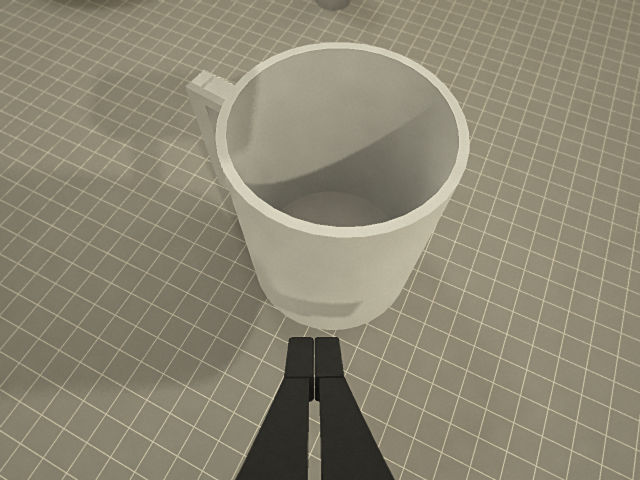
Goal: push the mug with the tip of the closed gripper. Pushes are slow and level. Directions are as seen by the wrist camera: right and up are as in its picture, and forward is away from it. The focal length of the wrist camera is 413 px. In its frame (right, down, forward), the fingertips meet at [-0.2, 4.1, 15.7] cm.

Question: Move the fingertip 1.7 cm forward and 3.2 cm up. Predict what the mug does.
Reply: It slides along with almost no turn.

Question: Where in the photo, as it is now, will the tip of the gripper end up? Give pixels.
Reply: [314, 261]

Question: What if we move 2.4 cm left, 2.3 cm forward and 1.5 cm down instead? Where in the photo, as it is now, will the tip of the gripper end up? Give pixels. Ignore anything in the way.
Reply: [260, 368]

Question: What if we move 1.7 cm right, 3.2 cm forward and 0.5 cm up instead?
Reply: [351, 319]

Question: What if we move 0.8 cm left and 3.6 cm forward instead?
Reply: [297, 328]

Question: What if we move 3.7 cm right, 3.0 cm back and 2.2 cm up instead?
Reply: [430, 302]
